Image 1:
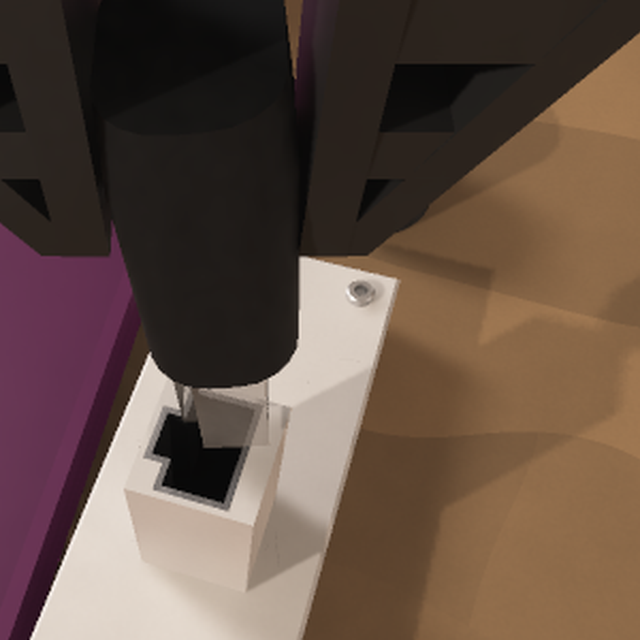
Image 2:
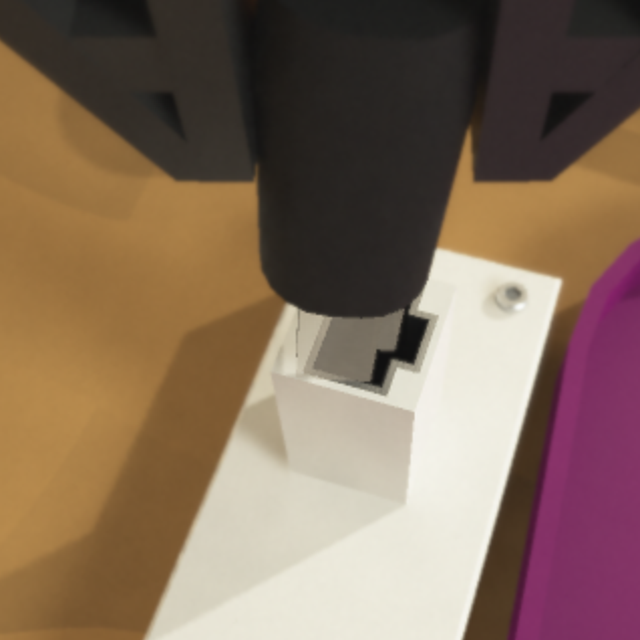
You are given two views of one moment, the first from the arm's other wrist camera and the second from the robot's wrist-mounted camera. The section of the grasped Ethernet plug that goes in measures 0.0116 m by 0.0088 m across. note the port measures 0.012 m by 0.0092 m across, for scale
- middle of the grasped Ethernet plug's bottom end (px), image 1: (236, 399)
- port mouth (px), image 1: (209, 446)
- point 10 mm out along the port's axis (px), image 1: (208, 397)
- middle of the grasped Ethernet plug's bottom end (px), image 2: (334, 324)
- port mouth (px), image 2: (365, 327)
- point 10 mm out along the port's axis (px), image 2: (365, 263)
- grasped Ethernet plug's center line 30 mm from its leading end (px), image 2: (363, 59)
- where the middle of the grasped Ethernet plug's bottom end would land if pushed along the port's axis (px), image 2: (336, 353)
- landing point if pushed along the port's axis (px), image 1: (235, 423)
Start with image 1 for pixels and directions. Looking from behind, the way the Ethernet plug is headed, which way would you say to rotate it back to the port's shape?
Clockwise.
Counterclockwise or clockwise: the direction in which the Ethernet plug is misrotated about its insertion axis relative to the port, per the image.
counterclockwise
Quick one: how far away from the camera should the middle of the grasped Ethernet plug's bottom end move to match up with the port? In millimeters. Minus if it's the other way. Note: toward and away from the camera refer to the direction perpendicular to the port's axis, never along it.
-3
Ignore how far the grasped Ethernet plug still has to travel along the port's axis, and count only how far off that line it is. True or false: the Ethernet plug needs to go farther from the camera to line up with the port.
False
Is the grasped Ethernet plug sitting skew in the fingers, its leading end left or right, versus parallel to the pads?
right
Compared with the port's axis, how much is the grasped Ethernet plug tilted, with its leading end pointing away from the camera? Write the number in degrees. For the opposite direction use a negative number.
-1
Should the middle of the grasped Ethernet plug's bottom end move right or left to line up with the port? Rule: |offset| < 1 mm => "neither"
left
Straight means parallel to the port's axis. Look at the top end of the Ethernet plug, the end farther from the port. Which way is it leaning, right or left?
Left
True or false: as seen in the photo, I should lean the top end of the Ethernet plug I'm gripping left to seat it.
False
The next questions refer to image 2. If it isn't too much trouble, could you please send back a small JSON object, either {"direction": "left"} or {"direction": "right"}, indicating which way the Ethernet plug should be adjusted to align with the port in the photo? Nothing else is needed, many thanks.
{"direction": "right"}
